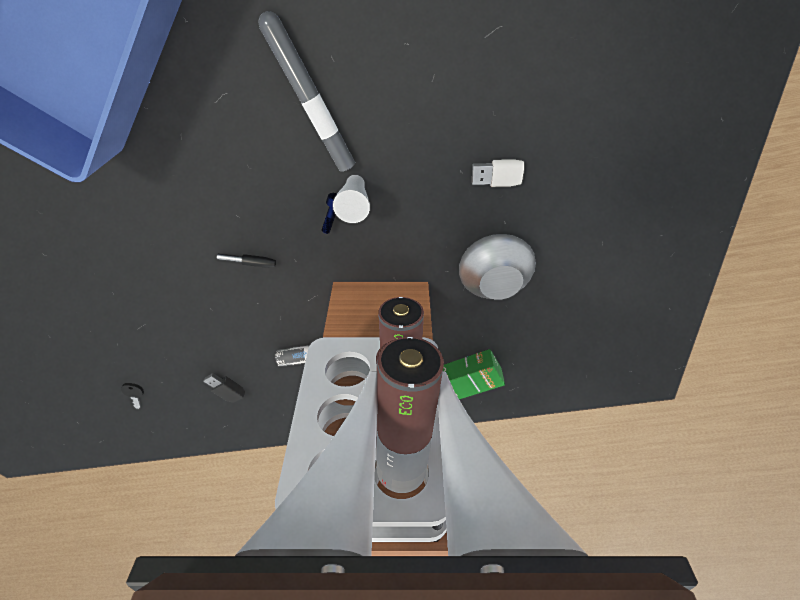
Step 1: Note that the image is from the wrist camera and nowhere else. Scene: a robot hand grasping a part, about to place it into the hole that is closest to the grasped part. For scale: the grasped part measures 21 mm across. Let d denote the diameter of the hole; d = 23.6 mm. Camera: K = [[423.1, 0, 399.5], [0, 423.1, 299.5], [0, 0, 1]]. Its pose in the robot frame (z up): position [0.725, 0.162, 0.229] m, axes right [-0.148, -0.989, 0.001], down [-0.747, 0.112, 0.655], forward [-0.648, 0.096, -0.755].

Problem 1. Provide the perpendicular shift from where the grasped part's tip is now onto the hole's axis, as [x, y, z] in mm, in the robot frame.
[0.0, 0.0, 0.7]

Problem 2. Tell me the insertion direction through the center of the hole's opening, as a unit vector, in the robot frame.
[-0.99, 0.15, 0.00]

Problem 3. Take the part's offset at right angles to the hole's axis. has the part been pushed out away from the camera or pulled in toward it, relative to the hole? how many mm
pushed out away from the camera, 0.7 mm

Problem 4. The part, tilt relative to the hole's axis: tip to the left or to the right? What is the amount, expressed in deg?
Left, 2°

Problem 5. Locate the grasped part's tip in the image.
(401, 468)

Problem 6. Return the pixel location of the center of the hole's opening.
(401, 471)

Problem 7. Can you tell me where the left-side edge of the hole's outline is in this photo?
(373, 470)

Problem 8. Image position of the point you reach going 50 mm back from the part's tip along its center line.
(407, 397)

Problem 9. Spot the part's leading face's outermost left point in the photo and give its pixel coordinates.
(376, 468)

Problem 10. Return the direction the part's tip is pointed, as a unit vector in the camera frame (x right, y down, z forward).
[-0.04, 0.76, 0.65]

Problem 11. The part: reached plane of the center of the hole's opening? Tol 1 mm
Yes

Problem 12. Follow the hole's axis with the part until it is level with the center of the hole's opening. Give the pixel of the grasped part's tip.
(401, 469)
